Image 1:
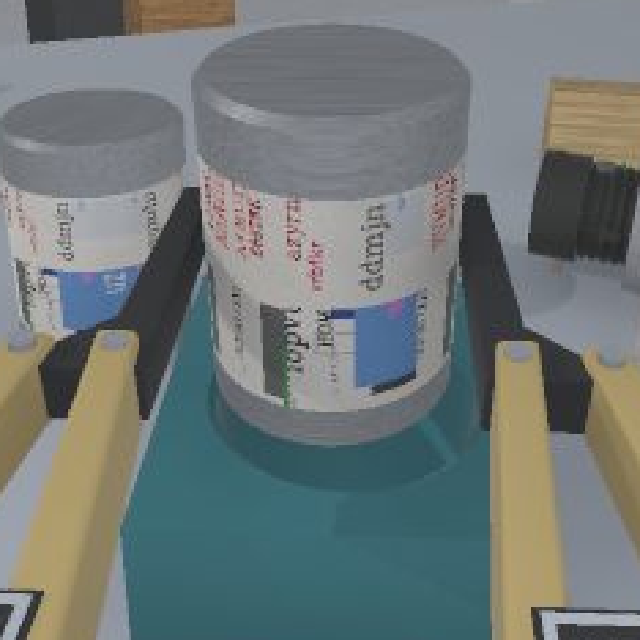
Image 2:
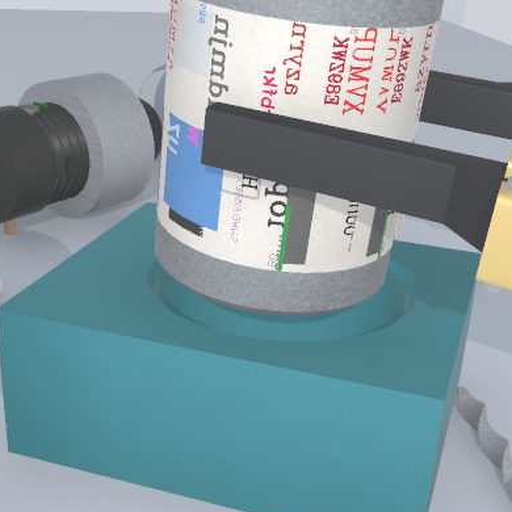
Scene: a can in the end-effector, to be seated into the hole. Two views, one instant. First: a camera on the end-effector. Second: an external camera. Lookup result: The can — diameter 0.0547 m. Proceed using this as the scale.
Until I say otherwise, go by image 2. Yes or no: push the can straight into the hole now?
No. Swing the can's upper end 4 deg left and 3 deg farther from the camera, pivoting on its leading end. Shift the can 3.3 mm right and 2.8 mm farther from the camera. Then guide it straight in.
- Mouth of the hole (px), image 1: (347, 390)
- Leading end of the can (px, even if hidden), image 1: (333, 366)
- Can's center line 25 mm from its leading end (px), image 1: (333, 278)
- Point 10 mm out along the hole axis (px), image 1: (348, 355)
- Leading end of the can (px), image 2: (269, 262)
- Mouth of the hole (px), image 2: (282, 278)
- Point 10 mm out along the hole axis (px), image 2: (284, 239)
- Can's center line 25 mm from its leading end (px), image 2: (283, 162)
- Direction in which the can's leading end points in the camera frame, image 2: [-0.11, 0.87, 0.48]
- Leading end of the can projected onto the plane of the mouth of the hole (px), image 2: (268, 282)
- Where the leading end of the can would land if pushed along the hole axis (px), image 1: (332, 383)

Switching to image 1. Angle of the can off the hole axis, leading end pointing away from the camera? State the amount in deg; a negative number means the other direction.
5
